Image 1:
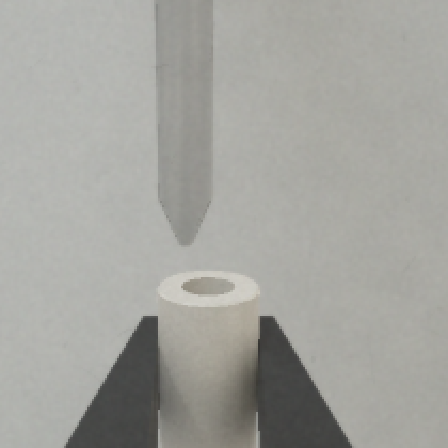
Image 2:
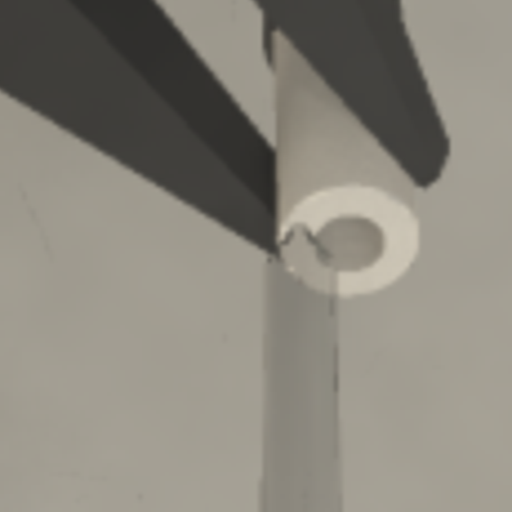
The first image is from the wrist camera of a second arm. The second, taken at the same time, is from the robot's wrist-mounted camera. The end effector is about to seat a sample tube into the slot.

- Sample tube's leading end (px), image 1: [185, 244]
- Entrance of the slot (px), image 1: [208, 286]
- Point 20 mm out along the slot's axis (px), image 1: [208, 173]
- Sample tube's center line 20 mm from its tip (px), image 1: [184, 113]
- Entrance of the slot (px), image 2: [349, 244]
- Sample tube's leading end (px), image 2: [299, 229]
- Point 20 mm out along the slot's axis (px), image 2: [357, 352]
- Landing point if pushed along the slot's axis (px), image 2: [296, 168]
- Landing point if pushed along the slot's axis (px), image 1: [186, 314]
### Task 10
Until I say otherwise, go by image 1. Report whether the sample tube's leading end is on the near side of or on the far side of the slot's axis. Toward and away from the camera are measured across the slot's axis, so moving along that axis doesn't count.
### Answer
Near side
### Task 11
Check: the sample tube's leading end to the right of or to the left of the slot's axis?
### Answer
Left
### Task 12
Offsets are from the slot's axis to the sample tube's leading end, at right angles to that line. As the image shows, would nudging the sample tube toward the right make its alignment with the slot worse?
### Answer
No
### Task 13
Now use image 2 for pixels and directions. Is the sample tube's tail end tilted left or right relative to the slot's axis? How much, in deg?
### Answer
1 degree left
